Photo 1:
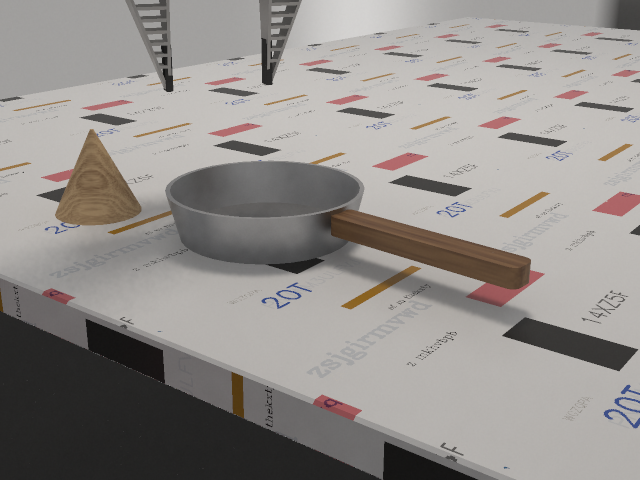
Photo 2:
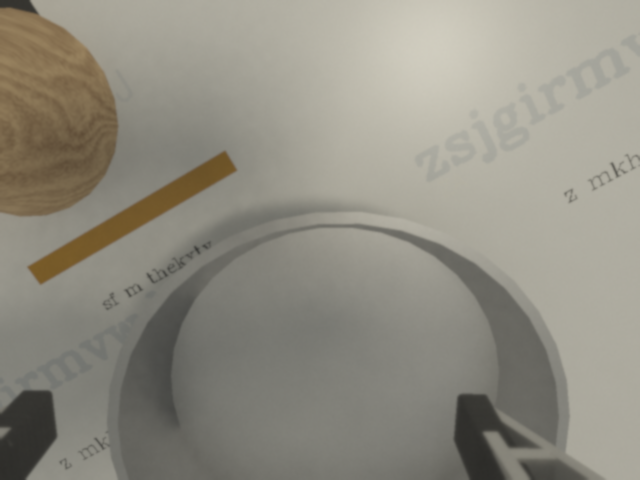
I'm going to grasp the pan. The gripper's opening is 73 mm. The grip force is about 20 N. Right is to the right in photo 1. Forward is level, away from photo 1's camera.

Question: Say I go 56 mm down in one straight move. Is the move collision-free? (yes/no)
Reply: yes
